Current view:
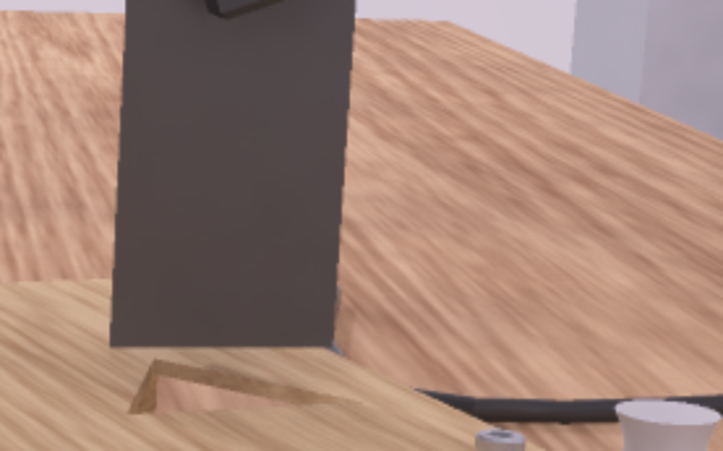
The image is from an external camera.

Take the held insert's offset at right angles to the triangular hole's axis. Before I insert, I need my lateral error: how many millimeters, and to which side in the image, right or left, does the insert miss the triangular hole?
1.8 mm, left
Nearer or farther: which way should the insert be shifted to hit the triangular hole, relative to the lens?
Nearer
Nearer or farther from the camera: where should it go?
nearer
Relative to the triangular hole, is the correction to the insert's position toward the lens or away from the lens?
Toward the lens
